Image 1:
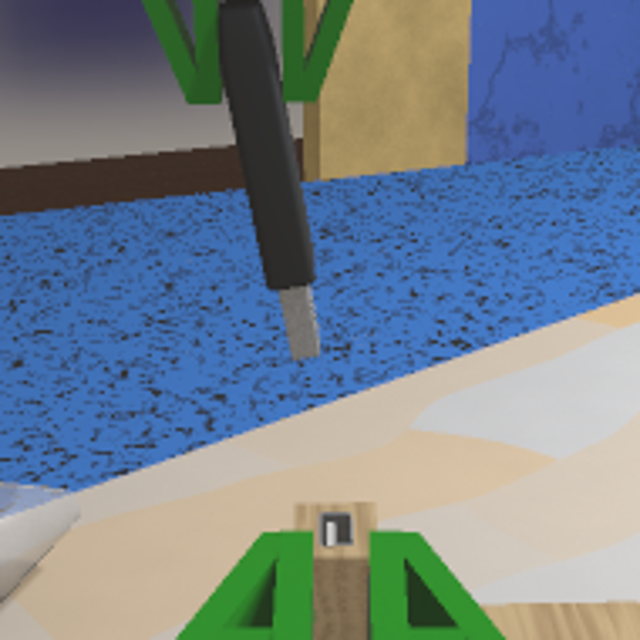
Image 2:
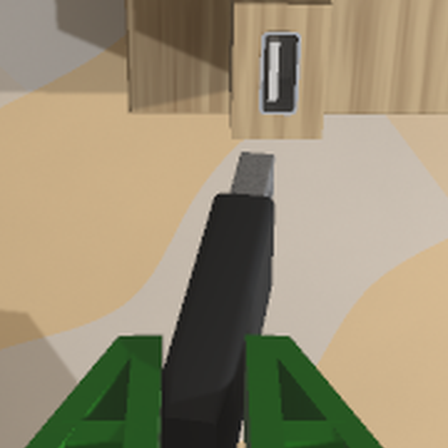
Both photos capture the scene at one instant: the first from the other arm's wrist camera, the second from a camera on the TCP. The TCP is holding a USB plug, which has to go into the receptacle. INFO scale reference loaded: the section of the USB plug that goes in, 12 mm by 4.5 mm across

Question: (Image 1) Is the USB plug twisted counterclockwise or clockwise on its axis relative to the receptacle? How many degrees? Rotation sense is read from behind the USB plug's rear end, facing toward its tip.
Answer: 0.4 deg counterclockwise

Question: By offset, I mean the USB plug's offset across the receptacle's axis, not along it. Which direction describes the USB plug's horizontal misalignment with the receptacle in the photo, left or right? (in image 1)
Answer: Left

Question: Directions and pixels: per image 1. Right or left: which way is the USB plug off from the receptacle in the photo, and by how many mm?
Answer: Left, 4.6 mm

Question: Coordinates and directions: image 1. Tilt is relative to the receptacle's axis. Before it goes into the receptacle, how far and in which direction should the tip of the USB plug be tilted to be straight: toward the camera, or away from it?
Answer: 3.0° toward the camera

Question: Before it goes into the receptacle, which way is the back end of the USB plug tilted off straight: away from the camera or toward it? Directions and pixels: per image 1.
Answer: The back end is tilted 3.0° toward the camera.

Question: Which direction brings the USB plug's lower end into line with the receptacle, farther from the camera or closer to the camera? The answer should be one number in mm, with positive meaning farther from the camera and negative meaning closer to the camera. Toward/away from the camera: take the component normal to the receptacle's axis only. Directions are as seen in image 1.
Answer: 1.3

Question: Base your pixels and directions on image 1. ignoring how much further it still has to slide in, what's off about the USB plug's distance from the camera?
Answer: it's too close

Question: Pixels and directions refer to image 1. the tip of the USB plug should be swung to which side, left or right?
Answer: left

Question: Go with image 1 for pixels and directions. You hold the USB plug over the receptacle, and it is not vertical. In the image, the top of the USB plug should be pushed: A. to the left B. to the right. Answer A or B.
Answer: B
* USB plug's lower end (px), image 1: (305, 345)
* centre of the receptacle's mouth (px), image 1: (335, 529)
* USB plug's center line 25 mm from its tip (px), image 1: (275, 191)
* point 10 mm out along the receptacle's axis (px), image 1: (335, 476)
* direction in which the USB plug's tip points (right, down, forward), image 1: [0.17, 0.83, 0.53]
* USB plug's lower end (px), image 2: (256, 191)
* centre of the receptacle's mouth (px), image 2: (279, 74)
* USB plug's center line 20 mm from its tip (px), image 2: (234, 279)
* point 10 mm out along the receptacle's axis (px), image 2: (282, 103)
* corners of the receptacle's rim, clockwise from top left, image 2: (264, 34), (298, 35), (294, 111), (261, 111)
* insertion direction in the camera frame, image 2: [0.00, -0.64, 0.77]
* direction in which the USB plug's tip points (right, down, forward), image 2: [0.17, -0.67, 0.72]
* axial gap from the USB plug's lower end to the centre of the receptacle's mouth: 33.5 mm
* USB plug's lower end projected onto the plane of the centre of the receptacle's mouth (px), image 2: (249, 81)
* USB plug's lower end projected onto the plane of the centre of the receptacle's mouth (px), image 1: (309, 532)

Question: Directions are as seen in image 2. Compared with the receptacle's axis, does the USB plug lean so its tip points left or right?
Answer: right

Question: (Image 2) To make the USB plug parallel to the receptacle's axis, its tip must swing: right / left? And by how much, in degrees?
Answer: 9.9 deg left
